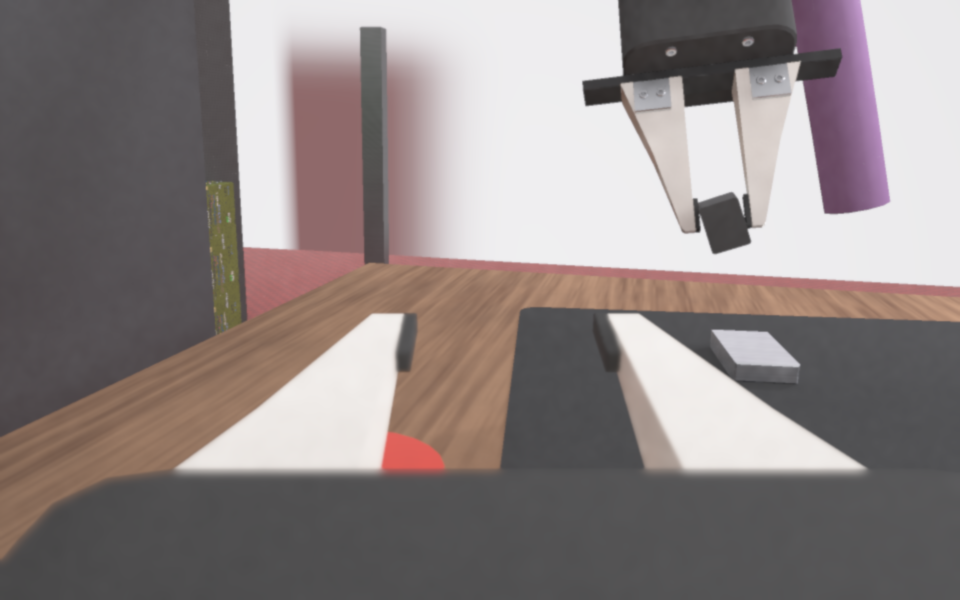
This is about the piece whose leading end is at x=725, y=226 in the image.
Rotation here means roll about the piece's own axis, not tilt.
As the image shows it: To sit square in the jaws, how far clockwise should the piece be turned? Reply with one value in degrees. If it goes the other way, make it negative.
14
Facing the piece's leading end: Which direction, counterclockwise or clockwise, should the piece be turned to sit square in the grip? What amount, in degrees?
14 deg clockwise
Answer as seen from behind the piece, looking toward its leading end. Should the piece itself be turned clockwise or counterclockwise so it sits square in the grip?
counterclockwise
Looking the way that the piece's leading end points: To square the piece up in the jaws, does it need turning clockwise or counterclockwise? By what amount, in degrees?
14 deg counterclockwise
